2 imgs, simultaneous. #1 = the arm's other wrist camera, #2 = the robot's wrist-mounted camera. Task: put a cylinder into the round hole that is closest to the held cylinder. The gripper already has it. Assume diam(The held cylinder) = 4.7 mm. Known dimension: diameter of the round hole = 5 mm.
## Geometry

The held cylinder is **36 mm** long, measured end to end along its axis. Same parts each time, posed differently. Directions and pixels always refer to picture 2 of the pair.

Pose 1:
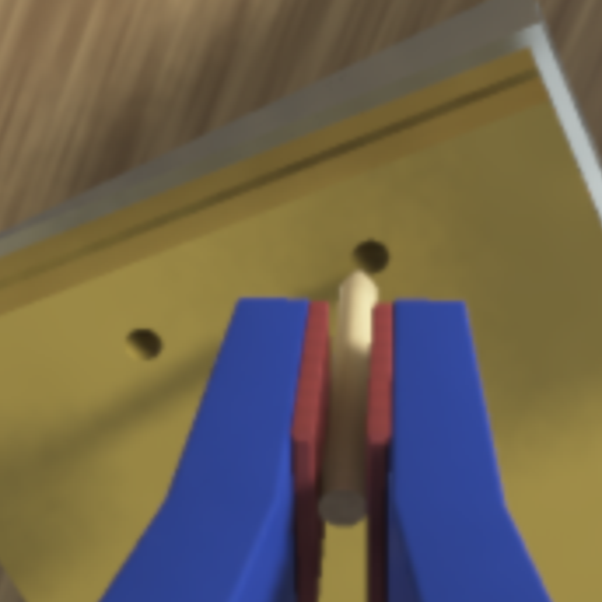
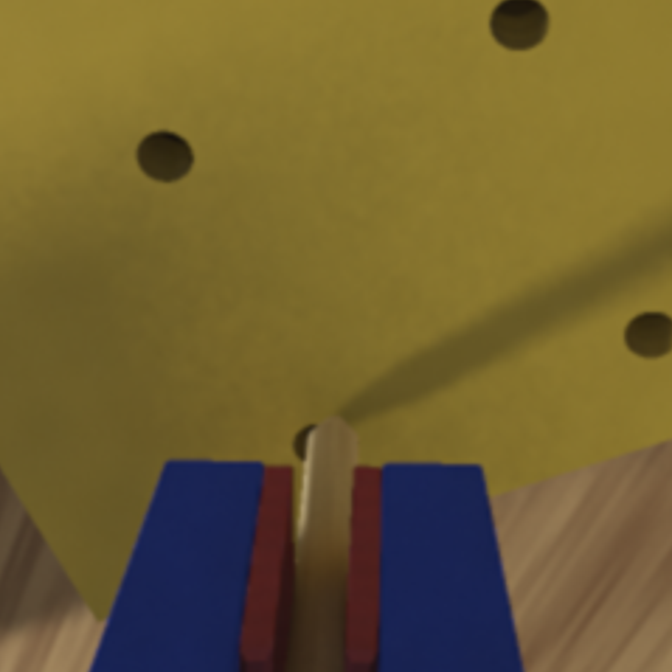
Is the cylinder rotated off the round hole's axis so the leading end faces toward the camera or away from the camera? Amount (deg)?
Away, 3°
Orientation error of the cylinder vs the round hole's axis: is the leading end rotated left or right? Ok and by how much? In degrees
Left, 1°
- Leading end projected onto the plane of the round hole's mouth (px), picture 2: (335, 421)

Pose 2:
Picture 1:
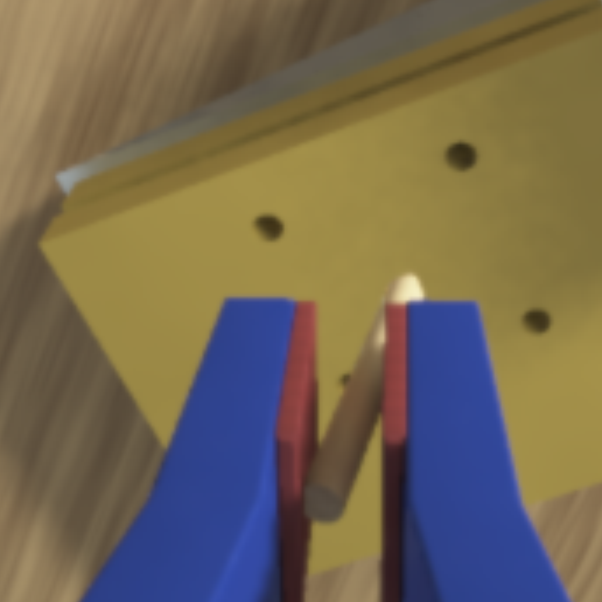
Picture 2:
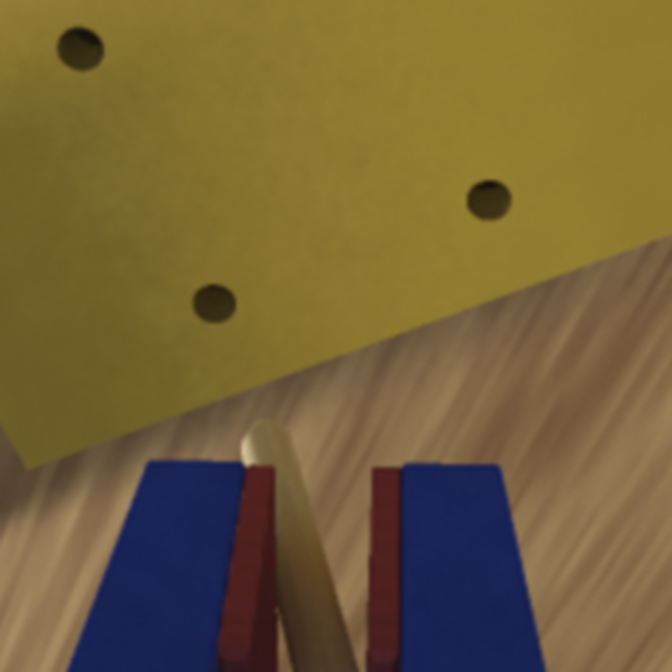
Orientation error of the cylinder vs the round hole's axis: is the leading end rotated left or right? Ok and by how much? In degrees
Left, 14°
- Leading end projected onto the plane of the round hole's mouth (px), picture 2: (284, 279)
